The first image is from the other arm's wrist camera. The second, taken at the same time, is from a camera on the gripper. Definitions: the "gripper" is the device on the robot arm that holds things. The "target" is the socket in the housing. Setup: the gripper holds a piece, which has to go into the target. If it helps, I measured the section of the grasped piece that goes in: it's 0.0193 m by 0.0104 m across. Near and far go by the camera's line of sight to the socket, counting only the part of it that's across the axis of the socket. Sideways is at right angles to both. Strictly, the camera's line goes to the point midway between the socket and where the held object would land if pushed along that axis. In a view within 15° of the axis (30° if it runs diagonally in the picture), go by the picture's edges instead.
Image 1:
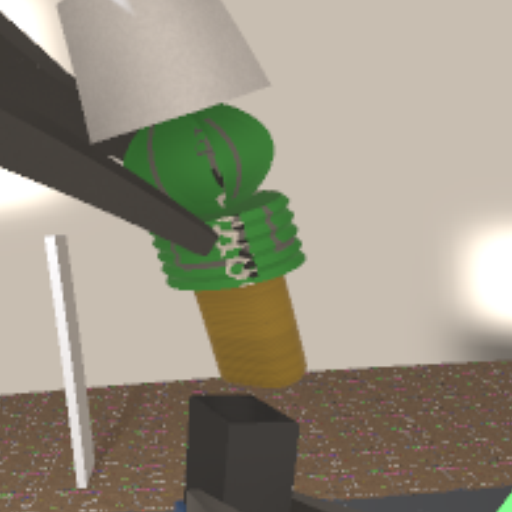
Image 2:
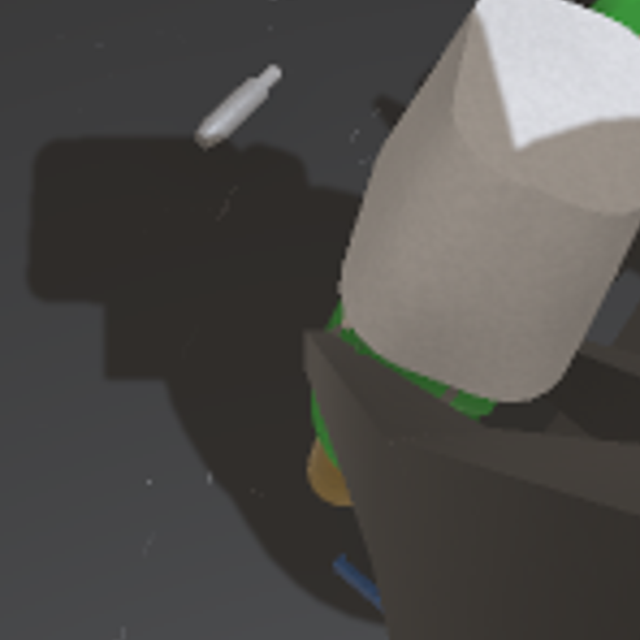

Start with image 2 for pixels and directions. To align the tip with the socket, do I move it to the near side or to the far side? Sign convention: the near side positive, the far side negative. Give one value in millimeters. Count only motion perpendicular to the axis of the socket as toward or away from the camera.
+1.3
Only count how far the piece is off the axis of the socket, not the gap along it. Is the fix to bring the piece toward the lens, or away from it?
Toward the lens, 1.3 mm.
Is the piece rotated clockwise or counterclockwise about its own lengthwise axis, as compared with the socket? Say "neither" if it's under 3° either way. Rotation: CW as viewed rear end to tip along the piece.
counterclockwise
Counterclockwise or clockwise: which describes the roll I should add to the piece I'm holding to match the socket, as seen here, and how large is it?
Clockwise, 29°.
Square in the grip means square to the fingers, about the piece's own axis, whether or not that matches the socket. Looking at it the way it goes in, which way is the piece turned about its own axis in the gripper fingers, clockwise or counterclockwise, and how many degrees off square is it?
26° clockwise
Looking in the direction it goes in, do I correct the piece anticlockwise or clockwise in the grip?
anticlockwise
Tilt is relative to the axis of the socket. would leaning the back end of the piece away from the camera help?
yes
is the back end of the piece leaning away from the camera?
no
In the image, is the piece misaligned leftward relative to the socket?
Yes
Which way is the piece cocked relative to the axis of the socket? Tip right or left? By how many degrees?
left, 19°
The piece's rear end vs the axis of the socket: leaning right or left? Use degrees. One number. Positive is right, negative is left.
+19
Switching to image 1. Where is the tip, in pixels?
[263, 372]
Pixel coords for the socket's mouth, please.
[241, 407]
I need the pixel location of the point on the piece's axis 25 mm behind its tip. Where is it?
[227, 249]
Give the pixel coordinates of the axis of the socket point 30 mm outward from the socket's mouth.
[247, 239]
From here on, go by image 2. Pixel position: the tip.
[351, 446]
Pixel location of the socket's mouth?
[416, 463]
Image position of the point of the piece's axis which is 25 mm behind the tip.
[403, 366]
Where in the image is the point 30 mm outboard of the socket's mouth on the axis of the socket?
[401, 331]
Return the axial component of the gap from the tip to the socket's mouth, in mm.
5.2 mm
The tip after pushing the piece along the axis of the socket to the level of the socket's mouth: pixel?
[355, 466]
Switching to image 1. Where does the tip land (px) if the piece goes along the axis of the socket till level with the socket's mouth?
[261, 399]
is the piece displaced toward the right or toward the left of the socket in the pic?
toward the right
